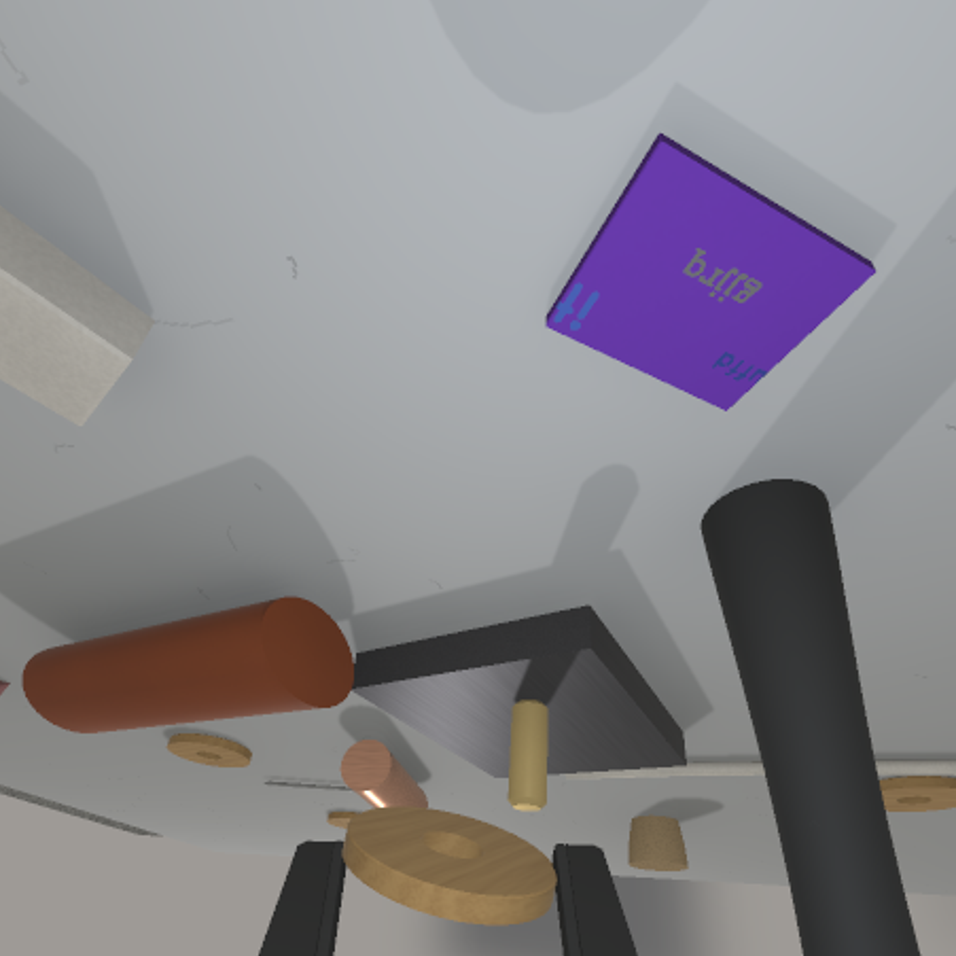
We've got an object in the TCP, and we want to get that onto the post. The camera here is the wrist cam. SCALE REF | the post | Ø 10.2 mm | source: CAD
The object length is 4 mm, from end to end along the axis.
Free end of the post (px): (527, 807)
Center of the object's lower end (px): (452, 844)
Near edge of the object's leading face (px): (430, 884)
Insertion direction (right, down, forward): [0.10, -0.85, 0.52]
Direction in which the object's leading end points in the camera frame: [0.22, -0.98, 0.05]
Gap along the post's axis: 18.7 mm
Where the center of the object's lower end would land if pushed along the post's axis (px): (461, 742)
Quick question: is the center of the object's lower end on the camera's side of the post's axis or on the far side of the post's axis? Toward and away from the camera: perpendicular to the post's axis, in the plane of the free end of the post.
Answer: Camera's side
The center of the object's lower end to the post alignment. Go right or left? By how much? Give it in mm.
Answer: 15.3 mm right
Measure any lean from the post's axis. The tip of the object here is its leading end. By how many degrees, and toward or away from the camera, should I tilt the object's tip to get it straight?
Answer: 28 degrees, away from the camera.
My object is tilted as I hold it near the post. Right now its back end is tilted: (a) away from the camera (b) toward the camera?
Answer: a
